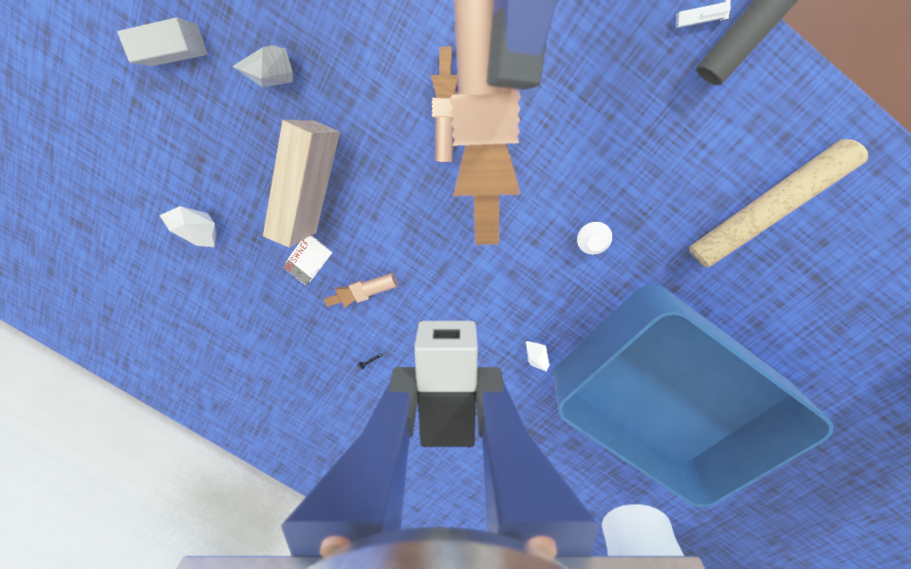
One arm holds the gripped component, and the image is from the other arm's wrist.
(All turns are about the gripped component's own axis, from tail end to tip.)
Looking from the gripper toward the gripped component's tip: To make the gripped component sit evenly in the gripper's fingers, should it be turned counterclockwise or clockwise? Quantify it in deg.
Counterclockwise, 21 deg
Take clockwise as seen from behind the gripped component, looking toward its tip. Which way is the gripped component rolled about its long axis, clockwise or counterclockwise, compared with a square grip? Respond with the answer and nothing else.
Clockwise
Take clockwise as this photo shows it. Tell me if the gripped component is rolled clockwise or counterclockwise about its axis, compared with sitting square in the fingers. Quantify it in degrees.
Clockwise, 21 deg
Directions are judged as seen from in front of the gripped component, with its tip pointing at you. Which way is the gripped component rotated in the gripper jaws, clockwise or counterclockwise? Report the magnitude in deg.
Counterclockwise, 21 deg
